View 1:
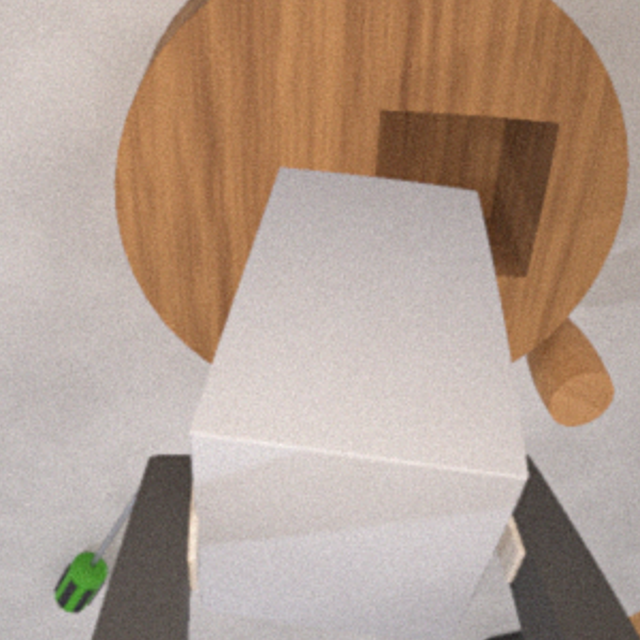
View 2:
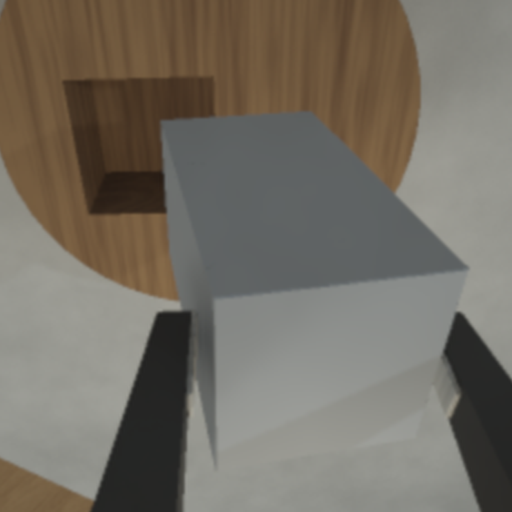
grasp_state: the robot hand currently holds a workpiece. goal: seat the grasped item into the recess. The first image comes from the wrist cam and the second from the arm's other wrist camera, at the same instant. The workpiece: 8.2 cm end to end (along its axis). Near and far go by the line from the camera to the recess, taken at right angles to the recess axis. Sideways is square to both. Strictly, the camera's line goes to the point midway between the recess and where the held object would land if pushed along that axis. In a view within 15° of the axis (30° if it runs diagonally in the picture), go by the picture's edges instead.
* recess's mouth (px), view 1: (461, 199)
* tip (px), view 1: (369, 261)
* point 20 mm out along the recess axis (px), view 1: (482, 234)
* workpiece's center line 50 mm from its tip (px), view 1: (356, 407)
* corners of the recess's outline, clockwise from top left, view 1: (380, 110), (559, 123), (526, 277), (366, 274)
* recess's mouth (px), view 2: (146, 151)
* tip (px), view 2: (236, 186)
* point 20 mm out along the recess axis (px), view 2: (139, 175)
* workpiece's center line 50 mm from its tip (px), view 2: (282, 279)
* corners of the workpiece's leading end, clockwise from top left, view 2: (160, 120), (310, 110), (298, 240), (169, 253)
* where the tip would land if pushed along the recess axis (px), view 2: (234, 145)
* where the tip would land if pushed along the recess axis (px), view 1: (350, 200)

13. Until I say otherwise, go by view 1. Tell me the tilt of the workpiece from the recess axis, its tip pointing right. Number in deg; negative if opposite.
+9.7

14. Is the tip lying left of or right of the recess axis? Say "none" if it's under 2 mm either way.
left

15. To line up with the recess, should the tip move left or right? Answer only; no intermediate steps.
right

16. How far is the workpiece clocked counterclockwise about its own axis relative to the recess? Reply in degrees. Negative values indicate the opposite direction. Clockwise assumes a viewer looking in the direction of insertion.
-1.5

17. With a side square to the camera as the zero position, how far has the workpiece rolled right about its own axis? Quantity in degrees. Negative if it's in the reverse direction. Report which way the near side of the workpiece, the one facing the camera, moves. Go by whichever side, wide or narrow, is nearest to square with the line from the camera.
+2.7

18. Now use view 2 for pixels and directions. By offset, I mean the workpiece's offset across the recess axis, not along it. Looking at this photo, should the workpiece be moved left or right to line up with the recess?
It should be moved left.

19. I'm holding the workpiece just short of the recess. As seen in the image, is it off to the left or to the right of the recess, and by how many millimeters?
To the right, 30.1 mm
